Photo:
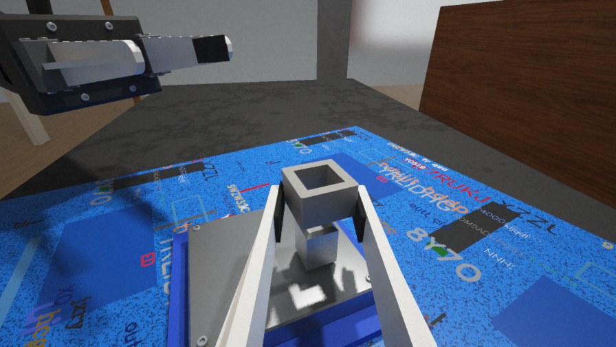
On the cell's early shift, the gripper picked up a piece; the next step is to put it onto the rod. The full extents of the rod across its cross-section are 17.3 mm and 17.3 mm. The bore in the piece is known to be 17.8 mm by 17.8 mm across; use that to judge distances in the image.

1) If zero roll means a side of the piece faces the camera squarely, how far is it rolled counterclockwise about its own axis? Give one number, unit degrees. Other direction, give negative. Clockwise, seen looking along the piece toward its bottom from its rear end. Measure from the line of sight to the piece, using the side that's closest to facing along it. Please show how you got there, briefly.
Across its bottom, its midline runs from (291, 212) to (342, 200)
Square to the camera, that would run from (289, 205) to (345, 206)
So it's rolled about 25° counterclockwise
=> 25

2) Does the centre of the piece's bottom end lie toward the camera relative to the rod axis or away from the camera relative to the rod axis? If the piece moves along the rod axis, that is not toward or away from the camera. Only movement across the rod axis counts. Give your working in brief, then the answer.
Bottom at (317, 206), rod at (315, 221)
Gap along the axis ≈ 11.0 mm
Pushed straight on, it lands at (317, 223)
Its miss has a component of 2.4 px toward the camera
Scale that way ≈ 1.3 px/mm
Offset = 2.4 / 1.3 = 1.8 mm
=> Toward

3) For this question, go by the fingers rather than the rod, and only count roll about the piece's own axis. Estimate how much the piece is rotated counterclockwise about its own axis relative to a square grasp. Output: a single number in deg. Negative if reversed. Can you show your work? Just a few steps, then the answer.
Across its bottom, its midline runs from (291, 212) to (342, 200)
Square in the fingers, that would run from (289, 206) to (345, 206)
So it's rolled about 22° counterclockwise
=> 22
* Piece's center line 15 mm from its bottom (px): (318, 179)
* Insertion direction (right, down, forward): [0.00, 0.87, 0.49]
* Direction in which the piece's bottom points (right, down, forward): [0.00, 0.87, 0.49]
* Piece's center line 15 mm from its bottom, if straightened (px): (318, 179)
